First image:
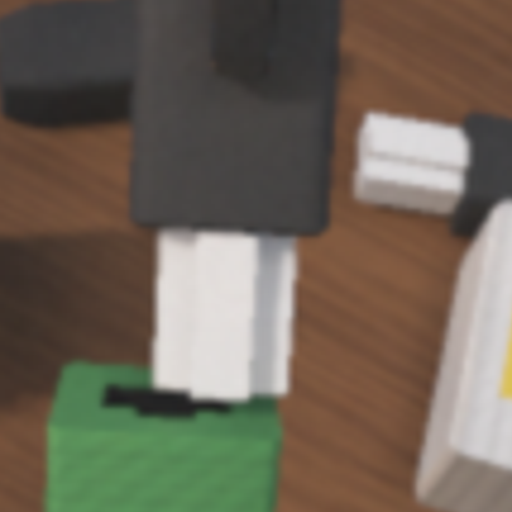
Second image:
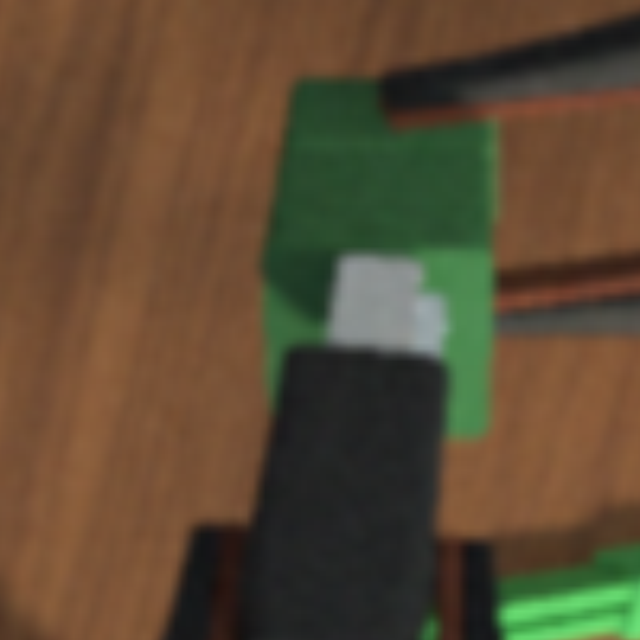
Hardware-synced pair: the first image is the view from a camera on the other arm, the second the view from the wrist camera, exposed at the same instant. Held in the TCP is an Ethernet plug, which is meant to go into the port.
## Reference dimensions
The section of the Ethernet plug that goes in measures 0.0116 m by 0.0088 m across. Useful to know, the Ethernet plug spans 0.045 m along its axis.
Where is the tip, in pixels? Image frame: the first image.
(221, 383)
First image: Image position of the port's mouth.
(167, 399)
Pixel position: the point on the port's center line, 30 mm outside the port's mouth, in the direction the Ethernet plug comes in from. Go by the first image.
(185, 72)
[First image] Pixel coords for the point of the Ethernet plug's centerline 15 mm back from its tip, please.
(230, 221)
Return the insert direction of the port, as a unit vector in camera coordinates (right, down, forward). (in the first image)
[-0.05, 0.91, 0.42]
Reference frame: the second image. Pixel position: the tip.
(378, 312)
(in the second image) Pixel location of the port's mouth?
(377, 345)
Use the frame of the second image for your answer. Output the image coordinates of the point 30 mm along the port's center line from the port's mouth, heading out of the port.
(356, 587)
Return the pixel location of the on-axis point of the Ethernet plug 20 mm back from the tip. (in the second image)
(356, 469)
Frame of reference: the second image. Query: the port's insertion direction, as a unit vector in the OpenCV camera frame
[0.09, -0.65, 0.75]
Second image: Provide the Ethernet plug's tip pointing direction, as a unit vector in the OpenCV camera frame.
[0.12, -0.66, 0.74]
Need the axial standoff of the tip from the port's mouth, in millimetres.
2 mm
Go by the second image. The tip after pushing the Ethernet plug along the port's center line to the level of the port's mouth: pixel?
(380, 299)
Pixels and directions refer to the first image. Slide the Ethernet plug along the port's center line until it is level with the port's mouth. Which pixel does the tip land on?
(220, 402)
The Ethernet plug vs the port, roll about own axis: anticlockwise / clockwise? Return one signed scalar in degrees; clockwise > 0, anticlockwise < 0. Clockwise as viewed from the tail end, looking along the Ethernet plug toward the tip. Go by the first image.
+4
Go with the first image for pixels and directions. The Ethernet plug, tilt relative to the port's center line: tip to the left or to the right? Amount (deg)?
Right, 1°
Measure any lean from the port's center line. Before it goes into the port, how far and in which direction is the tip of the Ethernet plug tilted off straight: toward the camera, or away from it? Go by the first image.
2° toward the camera
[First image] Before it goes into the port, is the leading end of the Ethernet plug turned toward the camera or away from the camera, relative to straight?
toward
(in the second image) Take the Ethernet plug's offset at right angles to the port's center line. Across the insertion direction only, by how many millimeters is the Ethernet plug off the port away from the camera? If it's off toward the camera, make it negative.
-5 mm
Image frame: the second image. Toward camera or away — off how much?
5 mm toward the camera.
